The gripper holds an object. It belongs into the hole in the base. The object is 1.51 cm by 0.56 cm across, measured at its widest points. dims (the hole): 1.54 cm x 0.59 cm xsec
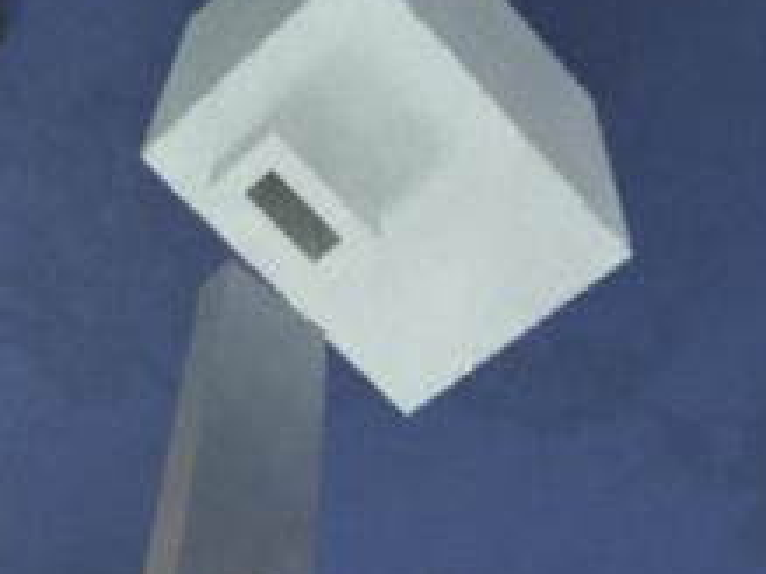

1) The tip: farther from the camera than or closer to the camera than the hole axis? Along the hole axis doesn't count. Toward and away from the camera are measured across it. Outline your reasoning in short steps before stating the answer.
Tip at (264, 309), hole at (293, 216)
Gap along the axis ≈ 43.1 mm
Pushed straight in, it lands at (288, 163)
Its miss has a component of 52.2 px closer to the camera
Scale that way ≈ 6.34 px/mm
Offset = 52.2 / 6.34 = 8.2 mm
Final answer: closer

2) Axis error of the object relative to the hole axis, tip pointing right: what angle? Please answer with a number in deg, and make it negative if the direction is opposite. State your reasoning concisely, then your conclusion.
Tip at (264, 309)
30 mm back along its center line: (246, 450)
If it were straight, that would be at (240, 450)
The difference has a component of 6.3 px right
At about 9.63 px/mm, that's 6.3 / 9.63 = 0.7 mm
Its rear end leans asin(0.7 / 30) = 1° that way, so its tip points left
Final answer: -1
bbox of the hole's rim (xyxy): [242, 167, 343, 263]
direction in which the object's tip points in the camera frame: [0.10, -0.57, 0.82]
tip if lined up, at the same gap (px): (270, 369)
